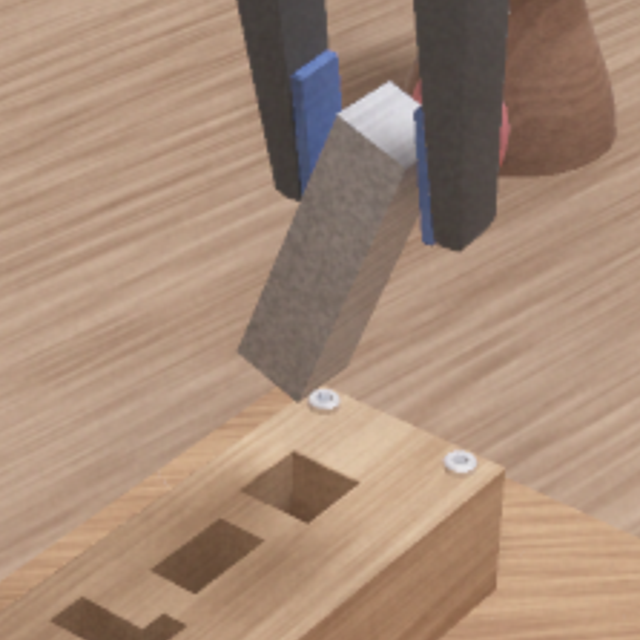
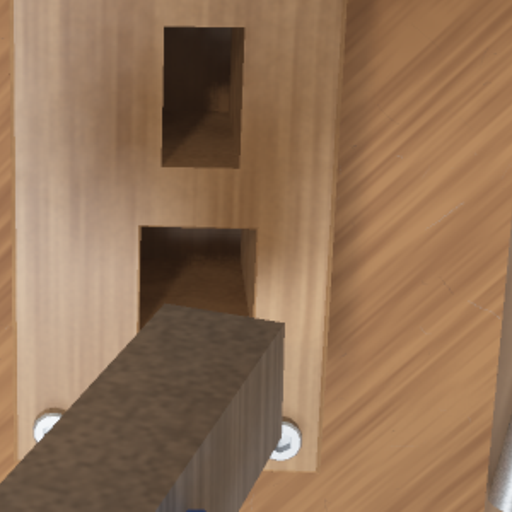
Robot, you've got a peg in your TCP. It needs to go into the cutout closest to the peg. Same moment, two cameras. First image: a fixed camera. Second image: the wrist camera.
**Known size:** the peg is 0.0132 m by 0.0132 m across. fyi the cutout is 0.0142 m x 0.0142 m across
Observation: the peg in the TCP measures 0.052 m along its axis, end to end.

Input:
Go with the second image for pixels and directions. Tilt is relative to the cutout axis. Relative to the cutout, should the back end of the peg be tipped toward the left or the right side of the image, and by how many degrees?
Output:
Toward the right side, 20.5 degrees

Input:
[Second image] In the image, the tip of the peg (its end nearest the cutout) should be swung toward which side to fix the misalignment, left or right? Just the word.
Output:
left

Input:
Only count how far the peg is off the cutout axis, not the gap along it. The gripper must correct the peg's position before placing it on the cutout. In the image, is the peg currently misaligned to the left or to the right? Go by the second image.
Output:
To the right

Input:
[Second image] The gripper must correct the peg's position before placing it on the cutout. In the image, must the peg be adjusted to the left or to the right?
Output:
To the left
